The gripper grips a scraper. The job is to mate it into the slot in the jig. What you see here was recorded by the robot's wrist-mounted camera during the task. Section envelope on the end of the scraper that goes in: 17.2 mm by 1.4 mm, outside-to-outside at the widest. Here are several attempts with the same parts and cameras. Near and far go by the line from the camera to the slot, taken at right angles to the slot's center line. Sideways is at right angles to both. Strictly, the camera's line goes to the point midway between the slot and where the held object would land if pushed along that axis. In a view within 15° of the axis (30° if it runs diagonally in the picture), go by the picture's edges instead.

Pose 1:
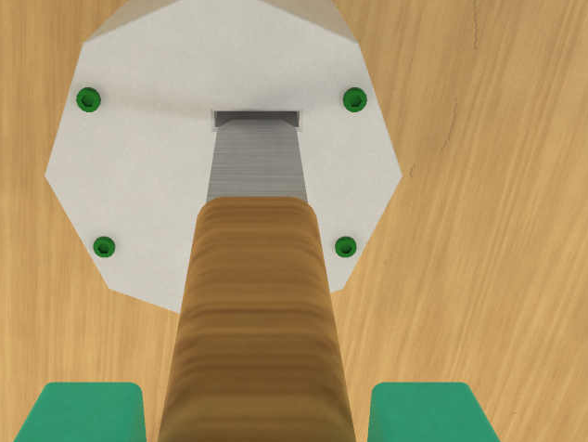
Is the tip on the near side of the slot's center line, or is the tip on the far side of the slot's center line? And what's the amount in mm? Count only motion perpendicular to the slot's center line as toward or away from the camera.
0.0 mm

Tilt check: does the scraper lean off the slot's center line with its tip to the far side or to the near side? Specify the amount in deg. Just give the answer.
0°

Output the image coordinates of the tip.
(256, 121)

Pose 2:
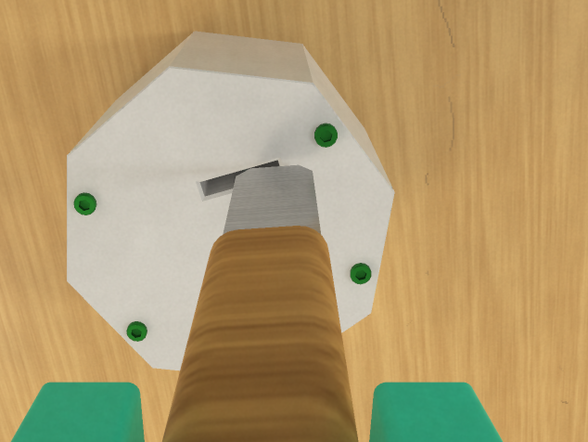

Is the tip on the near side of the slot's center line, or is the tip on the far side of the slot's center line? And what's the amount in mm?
3.9 mm to the near side

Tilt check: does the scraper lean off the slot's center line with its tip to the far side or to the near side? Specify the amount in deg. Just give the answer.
2° to the far side

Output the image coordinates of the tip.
(274, 168)

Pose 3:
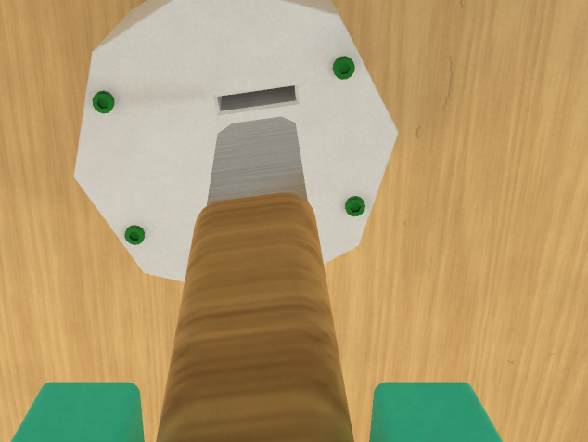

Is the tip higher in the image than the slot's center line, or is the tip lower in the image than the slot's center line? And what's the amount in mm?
0.1 mm lower

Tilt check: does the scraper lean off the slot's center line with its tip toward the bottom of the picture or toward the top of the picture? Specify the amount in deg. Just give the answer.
0°

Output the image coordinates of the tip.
(256, 121)

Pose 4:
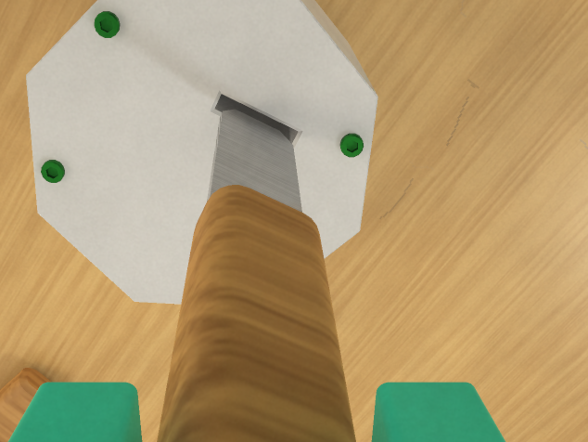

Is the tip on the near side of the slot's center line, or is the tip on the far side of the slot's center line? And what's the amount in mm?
0.0 mm

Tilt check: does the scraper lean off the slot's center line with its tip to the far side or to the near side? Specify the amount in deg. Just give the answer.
0°

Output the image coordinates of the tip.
(256, 121)

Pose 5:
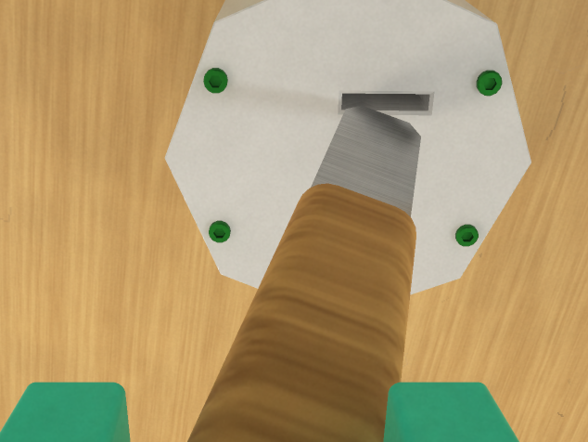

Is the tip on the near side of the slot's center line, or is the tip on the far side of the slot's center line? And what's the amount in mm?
2.1 mm to the far side

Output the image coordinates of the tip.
(384, 115)

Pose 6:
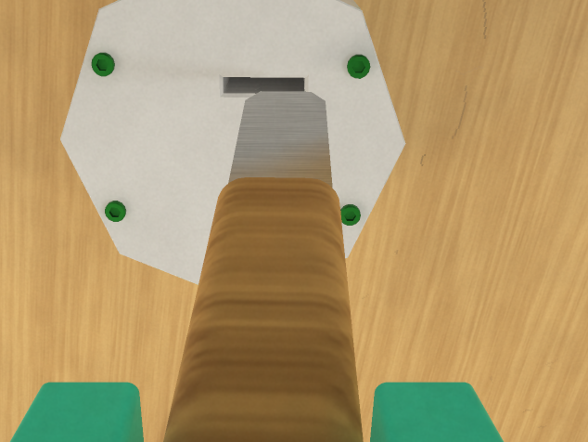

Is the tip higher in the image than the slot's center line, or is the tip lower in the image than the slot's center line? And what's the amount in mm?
0.6 mm higher

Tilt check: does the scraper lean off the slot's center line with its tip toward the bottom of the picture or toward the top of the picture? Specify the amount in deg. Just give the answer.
6° up

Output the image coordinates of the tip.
(285, 93)

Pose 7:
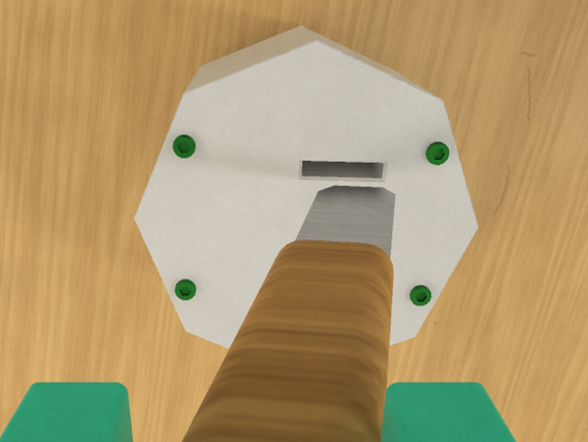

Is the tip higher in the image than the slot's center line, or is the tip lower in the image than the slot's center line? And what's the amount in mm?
2.7 mm lower

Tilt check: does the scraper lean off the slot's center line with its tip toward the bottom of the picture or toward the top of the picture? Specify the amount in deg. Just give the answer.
0°

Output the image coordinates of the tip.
(358, 187)

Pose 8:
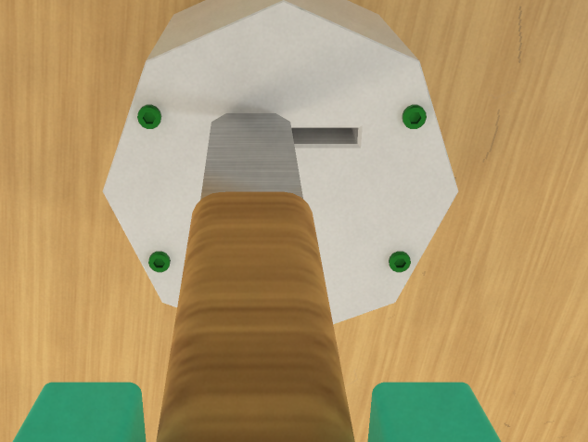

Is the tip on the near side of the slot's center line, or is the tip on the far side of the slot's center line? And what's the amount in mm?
6.9 mm to the near side

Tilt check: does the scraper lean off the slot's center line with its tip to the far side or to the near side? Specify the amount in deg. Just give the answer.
1° to the near side

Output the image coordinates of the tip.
(250, 114)
